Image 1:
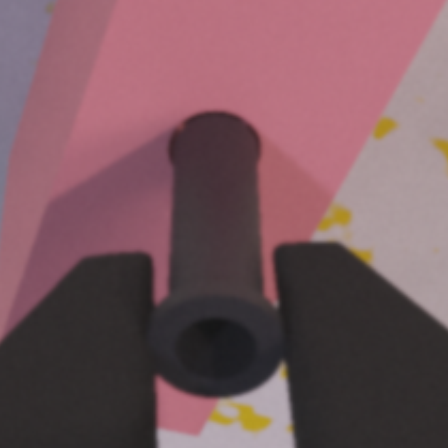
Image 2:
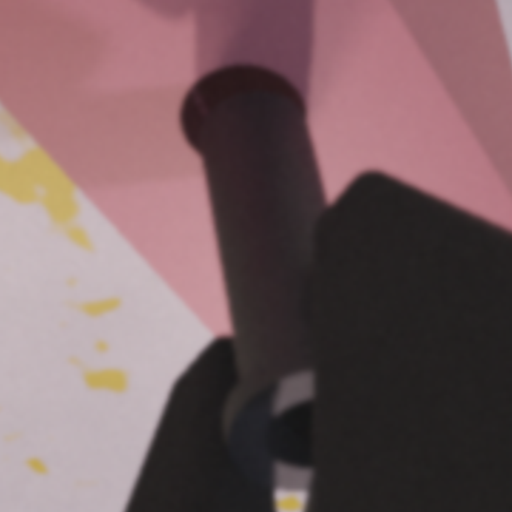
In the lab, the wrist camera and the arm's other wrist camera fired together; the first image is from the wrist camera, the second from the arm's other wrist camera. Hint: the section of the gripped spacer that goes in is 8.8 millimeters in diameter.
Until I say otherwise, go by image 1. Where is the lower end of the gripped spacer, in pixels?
[215, 151]
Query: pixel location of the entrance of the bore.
[214, 150]
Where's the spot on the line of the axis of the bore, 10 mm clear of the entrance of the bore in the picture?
[219, 210]
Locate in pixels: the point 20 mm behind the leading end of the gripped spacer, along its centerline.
[216, 267]
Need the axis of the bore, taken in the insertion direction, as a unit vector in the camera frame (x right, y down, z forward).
[-0.10, -0.75, 0.65]
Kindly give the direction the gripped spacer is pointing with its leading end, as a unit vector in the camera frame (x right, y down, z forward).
[-0.05, -0.70, 0.72]
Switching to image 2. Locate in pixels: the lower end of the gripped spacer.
[254, 138]
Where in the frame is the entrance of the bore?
[243, 119]
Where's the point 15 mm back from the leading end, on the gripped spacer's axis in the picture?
[281, 266]
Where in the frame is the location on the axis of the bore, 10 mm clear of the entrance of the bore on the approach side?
[247, 199]
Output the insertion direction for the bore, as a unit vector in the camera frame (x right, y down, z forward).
[-0.10, -0.75, 0.65]
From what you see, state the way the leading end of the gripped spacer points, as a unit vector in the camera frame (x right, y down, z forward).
[-0.19, -0.76, 0.63]
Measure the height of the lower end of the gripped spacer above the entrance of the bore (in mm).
1.6
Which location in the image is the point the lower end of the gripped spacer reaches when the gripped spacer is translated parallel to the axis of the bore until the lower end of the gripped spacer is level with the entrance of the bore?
[253, 125]
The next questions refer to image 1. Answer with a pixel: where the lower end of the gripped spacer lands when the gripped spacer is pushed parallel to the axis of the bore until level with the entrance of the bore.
[215, 142]
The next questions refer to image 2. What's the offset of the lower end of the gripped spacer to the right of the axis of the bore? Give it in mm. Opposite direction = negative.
+0.8
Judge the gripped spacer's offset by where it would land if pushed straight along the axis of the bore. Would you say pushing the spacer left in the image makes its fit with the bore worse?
No
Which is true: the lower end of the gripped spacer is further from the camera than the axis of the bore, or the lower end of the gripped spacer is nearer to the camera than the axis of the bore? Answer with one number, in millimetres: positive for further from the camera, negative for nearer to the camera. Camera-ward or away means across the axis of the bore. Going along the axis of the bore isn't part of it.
+0.7
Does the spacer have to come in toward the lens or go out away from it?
in
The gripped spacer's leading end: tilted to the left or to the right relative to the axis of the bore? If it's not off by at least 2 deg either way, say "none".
left
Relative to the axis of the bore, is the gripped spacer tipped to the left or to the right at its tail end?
right
